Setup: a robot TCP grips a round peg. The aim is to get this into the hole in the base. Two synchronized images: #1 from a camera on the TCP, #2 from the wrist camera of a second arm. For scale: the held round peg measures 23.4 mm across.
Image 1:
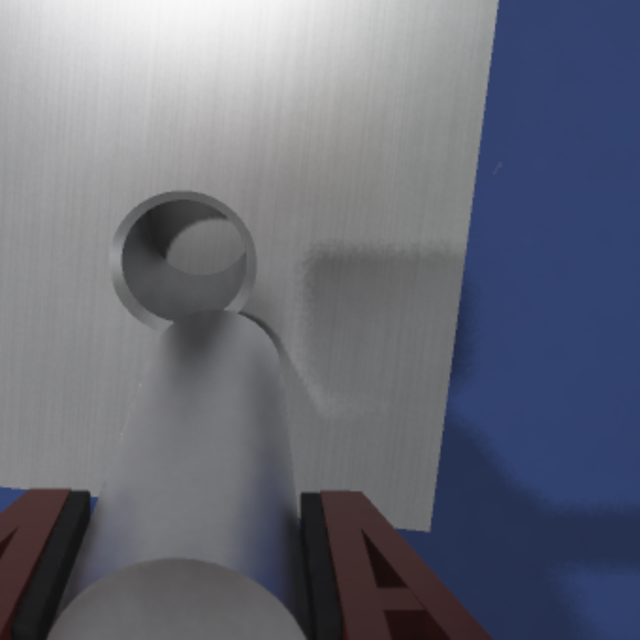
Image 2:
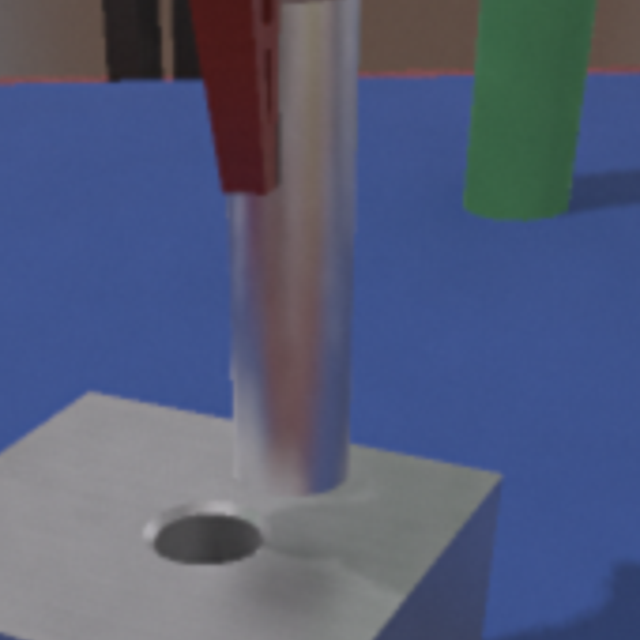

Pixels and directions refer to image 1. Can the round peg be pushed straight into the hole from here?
Not yet. Tilt the round peg's back end 2° away from the camera, pivoting on its tip. Shift the round peg 11 mm left and 14 mm toward the camera. Then push it straight in.
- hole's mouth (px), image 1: x=182, y=264
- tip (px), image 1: x=214, y=375
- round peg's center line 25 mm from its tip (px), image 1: x=208, y=427
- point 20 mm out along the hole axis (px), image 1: x=170, y=291
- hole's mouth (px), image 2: x=207, y=532
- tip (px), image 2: x=292, y=472
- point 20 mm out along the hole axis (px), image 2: x=204, y=445
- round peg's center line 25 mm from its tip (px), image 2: x=291, y=353
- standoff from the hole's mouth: 14 mm
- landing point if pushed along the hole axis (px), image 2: x=291, y=530
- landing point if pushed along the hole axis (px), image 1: x=219, y=350
